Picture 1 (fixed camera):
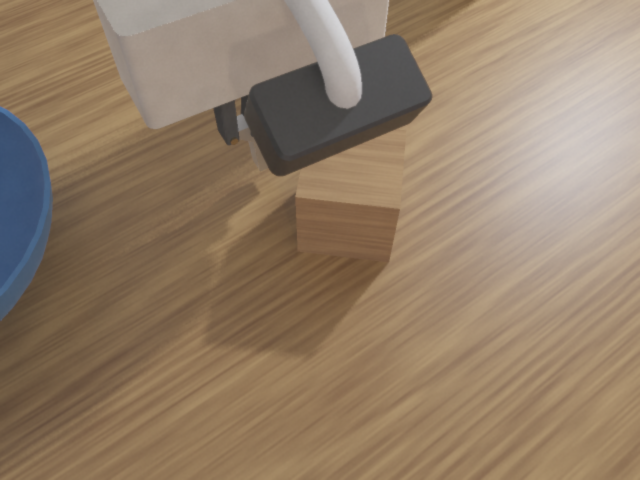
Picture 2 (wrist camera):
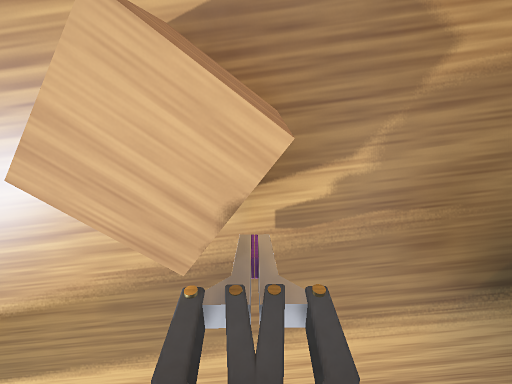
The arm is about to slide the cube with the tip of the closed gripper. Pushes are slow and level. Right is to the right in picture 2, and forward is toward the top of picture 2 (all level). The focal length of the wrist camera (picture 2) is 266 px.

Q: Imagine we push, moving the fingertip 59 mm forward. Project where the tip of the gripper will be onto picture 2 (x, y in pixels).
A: (254, 118)

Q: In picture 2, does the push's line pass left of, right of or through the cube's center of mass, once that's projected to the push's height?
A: Right of it

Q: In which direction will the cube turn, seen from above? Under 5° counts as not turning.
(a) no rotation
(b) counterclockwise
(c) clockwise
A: b

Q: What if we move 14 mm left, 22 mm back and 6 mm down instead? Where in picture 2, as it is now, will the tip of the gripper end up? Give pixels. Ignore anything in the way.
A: (229, 272)
